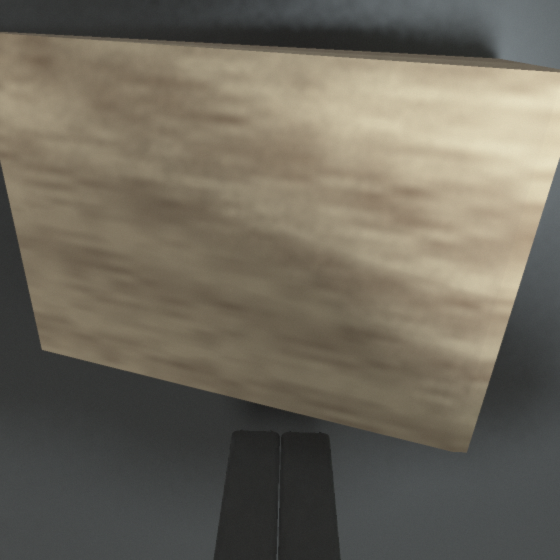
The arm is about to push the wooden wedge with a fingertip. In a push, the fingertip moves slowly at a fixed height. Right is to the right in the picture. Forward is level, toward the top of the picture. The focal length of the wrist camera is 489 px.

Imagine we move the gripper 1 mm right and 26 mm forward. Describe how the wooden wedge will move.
It slides along with almost no turn.
